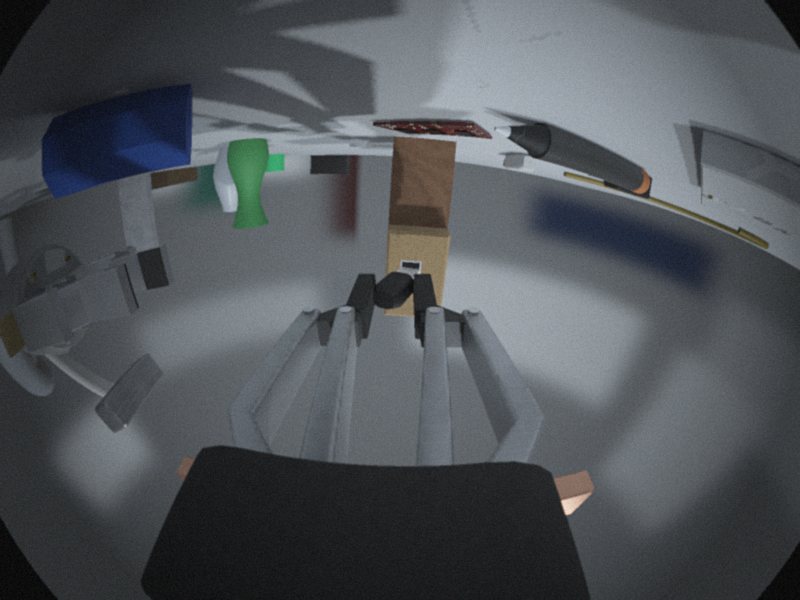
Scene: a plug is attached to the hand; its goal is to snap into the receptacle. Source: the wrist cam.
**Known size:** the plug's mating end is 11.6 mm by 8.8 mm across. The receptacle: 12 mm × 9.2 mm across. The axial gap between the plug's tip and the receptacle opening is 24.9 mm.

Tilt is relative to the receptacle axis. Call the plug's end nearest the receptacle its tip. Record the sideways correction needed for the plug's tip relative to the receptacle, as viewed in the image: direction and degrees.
Left, 21°
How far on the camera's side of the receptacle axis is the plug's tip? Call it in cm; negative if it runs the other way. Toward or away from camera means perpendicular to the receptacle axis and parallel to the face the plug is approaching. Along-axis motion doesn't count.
0.5
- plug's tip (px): (410, 273)
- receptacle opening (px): (410, 267)
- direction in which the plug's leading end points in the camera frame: [0.37, -0.41, 0.84]
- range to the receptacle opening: 19.1 cm
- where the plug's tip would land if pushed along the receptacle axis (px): (410, 259)
